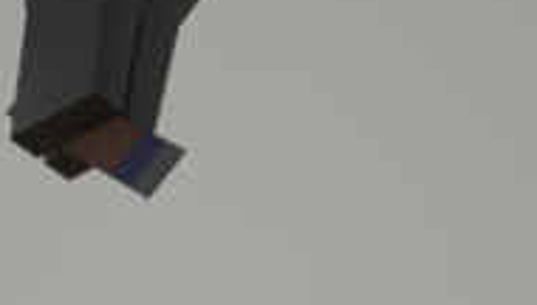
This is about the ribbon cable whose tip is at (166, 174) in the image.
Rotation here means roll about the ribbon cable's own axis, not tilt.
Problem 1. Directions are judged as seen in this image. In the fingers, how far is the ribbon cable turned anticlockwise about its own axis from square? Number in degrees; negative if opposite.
-5
